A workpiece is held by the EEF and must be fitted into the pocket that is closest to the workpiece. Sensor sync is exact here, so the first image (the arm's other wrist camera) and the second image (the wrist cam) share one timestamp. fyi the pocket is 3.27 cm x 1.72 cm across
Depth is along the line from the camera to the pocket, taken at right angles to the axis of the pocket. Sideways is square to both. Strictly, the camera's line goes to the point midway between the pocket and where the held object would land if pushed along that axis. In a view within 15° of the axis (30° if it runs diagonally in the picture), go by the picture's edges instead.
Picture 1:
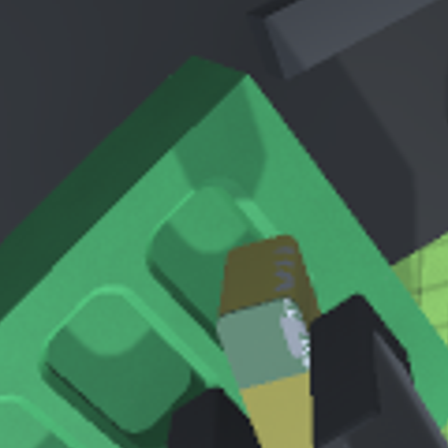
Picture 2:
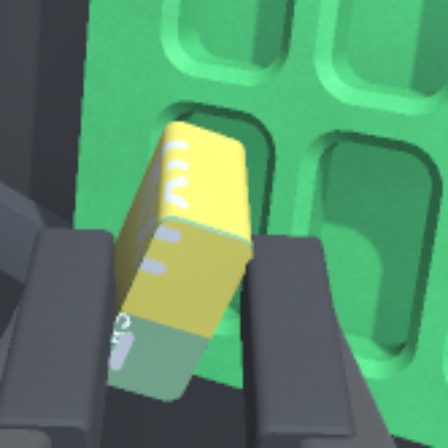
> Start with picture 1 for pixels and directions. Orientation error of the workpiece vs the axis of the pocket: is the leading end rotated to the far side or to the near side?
Far side

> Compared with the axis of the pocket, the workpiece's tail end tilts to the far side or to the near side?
Near side

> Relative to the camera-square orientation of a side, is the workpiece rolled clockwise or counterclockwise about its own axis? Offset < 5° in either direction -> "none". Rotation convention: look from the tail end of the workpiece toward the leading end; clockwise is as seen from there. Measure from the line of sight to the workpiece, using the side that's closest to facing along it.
Counterclockwise

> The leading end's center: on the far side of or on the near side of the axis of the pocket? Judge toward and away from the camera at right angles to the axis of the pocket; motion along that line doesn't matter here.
Far side

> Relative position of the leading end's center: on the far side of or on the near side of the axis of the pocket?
Far side

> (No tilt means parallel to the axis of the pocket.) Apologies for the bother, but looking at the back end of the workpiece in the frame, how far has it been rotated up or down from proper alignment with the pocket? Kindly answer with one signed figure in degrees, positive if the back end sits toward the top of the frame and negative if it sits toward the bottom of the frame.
-21°

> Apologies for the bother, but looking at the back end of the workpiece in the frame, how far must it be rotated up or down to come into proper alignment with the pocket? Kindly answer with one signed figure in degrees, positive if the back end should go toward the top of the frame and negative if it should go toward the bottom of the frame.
+21°

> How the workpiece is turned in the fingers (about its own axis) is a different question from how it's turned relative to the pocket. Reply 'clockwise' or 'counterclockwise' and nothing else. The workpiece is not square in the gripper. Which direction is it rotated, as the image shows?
clockwise

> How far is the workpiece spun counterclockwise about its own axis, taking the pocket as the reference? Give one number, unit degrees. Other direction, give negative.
-19
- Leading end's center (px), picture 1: (283, 314)
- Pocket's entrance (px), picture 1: (236, 275)
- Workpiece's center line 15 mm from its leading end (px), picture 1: (282, 357)
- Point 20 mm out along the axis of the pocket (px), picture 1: (295, 317)
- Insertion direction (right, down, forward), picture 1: [-0.51, -0.36, 0.78]
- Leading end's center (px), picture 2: (174, 208)
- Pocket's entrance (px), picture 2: (204, 220)
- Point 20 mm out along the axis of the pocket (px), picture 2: (144, 254)
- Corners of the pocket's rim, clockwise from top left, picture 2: (164, 109), (267, 128), (243, 330), (146, 303)
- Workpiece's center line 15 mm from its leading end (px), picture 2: (172, 270)
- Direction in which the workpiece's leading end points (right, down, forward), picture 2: [0.01, -0.51, 0.86]
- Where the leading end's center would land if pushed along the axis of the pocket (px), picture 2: (206, 191)
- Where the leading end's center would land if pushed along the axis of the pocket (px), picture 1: (250, 291)

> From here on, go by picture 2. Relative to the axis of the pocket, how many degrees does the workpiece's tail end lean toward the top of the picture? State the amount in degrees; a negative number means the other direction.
-29

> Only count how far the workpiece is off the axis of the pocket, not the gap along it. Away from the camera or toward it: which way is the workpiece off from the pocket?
toward
